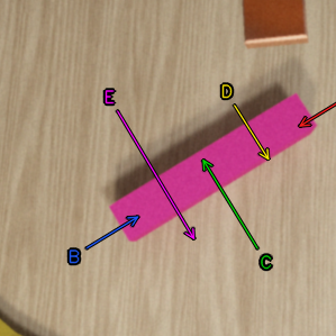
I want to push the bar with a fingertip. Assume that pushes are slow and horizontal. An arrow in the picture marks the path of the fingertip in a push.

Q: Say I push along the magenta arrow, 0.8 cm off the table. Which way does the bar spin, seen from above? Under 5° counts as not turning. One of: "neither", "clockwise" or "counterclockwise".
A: counterclockwise
